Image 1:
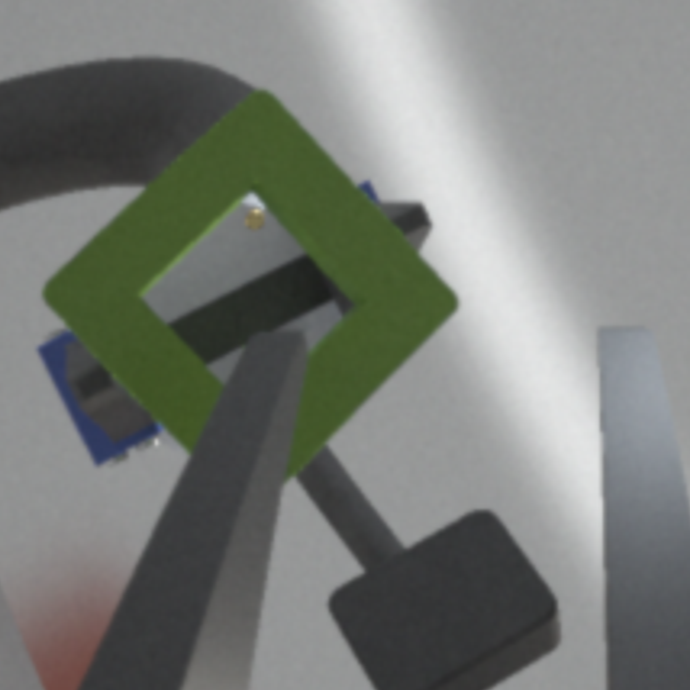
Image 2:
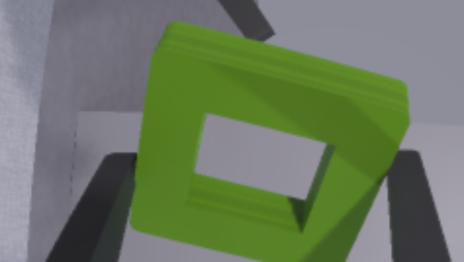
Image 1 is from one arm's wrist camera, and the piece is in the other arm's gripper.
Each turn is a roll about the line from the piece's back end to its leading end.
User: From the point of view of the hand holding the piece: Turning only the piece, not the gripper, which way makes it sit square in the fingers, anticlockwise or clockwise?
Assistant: Anticlockwise
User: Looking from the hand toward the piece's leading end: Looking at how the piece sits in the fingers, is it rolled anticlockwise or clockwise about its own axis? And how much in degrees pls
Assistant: Clockwise, 17°
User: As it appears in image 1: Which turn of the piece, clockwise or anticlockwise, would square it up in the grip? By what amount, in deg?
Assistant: Clockwise, 17°
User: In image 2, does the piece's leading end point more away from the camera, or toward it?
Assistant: Away
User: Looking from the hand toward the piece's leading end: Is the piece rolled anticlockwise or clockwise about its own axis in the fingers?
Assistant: Clockwise
